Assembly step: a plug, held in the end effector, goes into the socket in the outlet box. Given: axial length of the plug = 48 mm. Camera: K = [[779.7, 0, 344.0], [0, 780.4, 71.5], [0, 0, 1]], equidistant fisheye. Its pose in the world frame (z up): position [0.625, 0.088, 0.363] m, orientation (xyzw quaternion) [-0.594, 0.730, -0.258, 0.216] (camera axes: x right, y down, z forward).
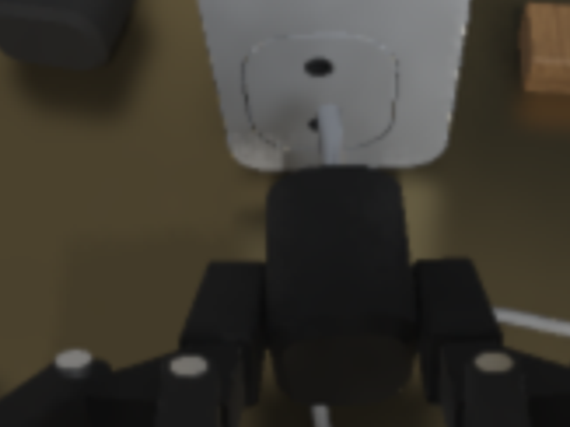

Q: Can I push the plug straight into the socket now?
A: No. Tilt the plug's tail end 2° to the left and 4° further from the camera, pivoting on its leading end. Move the plug 1.7 mm to the left and 0.6 mm further from the camera. Then push it straight in.
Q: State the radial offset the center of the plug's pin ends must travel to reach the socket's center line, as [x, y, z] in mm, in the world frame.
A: [0.3, 1.7, -0.6]
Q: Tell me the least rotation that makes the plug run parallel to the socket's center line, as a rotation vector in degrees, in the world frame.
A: [-1, -4, -2]
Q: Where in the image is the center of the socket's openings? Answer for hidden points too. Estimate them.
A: (320, 97)
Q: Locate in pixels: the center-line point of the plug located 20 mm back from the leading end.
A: (335, 230)
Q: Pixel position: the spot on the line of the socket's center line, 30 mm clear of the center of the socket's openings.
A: (321, 229)
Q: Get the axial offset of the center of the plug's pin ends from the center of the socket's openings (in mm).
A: 11.3
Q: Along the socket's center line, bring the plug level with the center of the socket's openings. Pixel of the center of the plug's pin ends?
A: (329, 95)
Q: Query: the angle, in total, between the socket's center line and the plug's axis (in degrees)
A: 4
